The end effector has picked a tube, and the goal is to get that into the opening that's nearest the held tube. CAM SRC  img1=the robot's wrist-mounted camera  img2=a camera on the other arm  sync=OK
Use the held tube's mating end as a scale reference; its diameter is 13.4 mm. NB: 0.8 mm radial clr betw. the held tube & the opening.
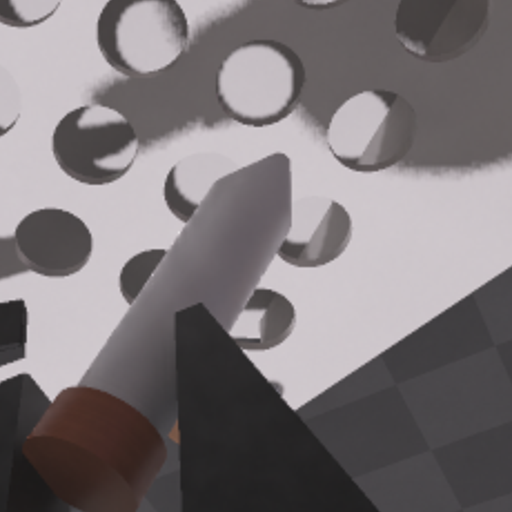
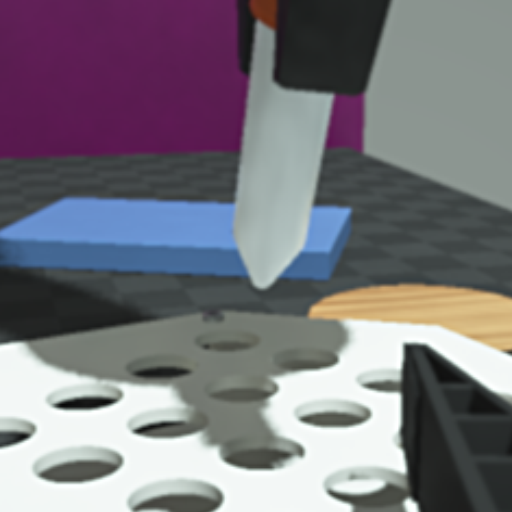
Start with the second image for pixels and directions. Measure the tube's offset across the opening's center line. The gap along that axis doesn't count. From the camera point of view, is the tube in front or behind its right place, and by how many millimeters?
Behind, 1 mm

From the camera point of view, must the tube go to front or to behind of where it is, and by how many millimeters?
To front, 1 mm

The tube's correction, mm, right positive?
-4 mm

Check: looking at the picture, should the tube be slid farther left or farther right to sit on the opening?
Farther left

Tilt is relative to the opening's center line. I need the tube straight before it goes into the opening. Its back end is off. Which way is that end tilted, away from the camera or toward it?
Toward the camera.

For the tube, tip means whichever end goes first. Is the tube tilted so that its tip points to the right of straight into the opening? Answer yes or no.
no

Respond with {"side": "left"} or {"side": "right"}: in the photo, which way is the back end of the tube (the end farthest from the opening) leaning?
{"side": "right"}

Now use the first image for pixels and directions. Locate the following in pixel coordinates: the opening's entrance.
(260, 84)

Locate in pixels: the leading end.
(280, 161)

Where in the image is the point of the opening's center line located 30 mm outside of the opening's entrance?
(272, 165)

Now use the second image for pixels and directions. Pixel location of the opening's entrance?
(242, 388)

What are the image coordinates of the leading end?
(261, 282)

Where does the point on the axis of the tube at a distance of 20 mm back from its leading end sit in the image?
(274, 200)

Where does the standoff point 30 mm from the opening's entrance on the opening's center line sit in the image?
(239, 239)

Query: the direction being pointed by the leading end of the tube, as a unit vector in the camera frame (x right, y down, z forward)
[-0.15, 0.63, 0.76]

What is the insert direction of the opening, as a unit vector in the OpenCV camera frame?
[-0.01, 0.92, 0.38]

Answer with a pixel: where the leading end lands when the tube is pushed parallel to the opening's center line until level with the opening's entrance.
(262, 386)

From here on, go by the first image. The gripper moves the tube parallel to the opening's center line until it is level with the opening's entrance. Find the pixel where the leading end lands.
(271, 104)

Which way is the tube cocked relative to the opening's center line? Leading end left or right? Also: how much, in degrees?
28° right

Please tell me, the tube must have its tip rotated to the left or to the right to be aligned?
To the left.
